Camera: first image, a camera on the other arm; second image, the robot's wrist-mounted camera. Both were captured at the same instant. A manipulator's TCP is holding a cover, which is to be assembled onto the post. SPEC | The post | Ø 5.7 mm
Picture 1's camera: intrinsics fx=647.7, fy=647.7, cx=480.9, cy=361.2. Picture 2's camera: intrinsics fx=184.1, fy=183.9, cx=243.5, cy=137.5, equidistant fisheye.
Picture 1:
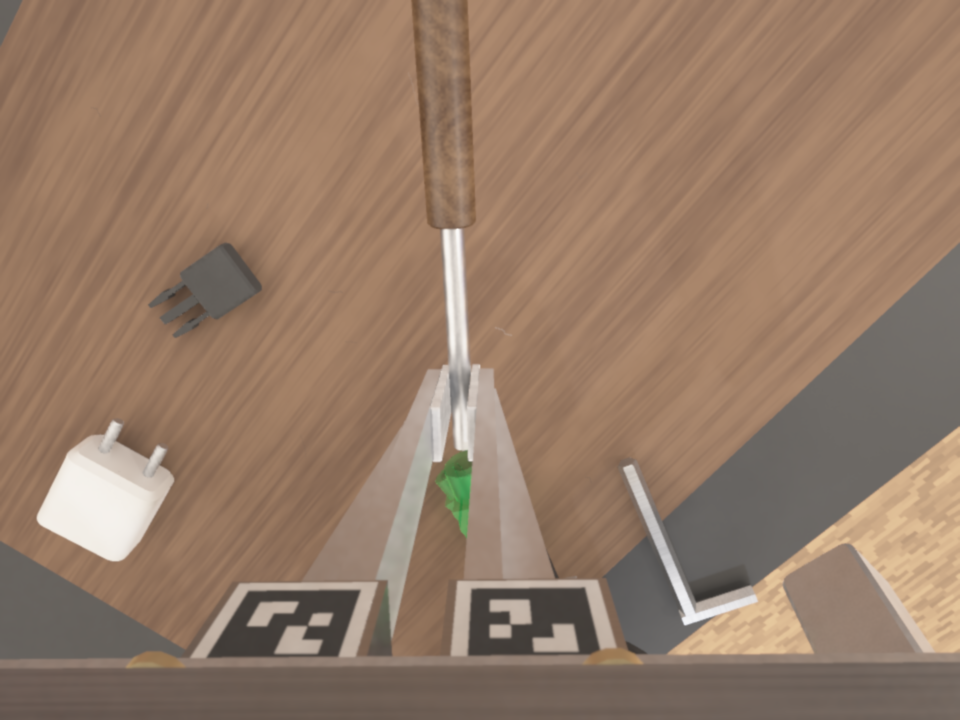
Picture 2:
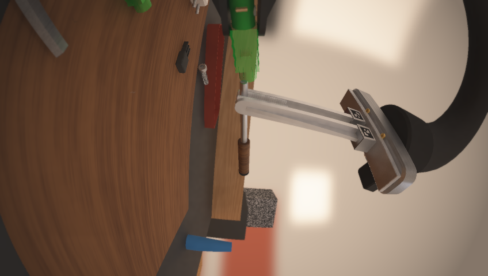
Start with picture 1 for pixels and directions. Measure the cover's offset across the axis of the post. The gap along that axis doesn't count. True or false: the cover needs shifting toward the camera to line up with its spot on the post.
False
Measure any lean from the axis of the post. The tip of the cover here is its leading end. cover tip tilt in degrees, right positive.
-16
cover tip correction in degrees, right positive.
16
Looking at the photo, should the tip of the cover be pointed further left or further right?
It should be pointed further right.
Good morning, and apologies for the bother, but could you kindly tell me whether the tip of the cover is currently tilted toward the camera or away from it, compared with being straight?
Toward
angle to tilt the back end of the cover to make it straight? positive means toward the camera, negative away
+3°
